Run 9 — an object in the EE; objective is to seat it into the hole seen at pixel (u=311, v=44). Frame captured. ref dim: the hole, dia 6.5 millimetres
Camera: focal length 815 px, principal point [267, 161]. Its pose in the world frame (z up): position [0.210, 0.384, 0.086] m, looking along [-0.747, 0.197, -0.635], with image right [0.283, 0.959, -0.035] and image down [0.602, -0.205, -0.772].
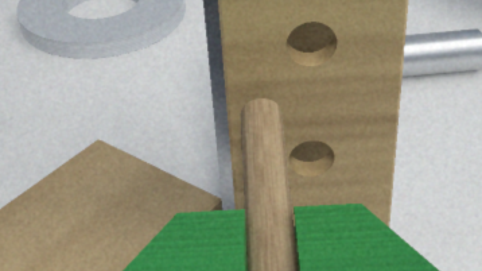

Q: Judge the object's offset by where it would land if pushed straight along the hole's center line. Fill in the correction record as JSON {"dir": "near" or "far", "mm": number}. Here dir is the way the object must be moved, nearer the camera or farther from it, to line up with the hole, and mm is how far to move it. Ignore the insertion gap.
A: {"dir": "near", "mm": 8.3}

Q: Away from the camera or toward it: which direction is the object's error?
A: Away from the camera.

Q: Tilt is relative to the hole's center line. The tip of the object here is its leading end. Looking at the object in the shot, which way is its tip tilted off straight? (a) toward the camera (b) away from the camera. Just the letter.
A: a

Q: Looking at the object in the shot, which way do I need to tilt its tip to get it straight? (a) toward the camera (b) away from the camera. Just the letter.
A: b

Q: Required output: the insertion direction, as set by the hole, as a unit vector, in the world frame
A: [-0.97, 0.24, 0.00]

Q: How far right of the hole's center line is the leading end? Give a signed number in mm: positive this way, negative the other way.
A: -7.6

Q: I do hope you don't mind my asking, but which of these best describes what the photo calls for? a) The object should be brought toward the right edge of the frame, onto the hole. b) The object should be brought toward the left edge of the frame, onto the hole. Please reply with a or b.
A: a

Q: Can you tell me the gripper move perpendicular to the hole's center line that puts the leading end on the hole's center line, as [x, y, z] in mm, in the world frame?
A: [1.6, 6.7, 8.9]

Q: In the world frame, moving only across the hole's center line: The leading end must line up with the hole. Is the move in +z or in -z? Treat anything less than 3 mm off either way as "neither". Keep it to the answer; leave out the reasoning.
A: +z

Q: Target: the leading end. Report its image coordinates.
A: [261, 114]

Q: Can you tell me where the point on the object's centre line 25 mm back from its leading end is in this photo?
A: [272, 258]

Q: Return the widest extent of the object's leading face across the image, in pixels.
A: 41 px

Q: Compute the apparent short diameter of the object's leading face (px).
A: 32 px

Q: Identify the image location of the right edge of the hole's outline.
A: [337, 41]

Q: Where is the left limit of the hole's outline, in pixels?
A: [286, 47]

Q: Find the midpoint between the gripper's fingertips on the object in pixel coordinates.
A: [270, 222]

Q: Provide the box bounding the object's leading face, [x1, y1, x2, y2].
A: [240, 98, 281, 130]

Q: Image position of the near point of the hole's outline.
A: [309, 22]

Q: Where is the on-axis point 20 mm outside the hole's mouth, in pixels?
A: [328, 140]

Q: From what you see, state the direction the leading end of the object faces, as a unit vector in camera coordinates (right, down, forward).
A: [-0.05, -0.67, 0.74]

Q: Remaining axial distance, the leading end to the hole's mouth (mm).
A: 2.4 mm

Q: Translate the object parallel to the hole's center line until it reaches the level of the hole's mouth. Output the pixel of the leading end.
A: [260, 104]
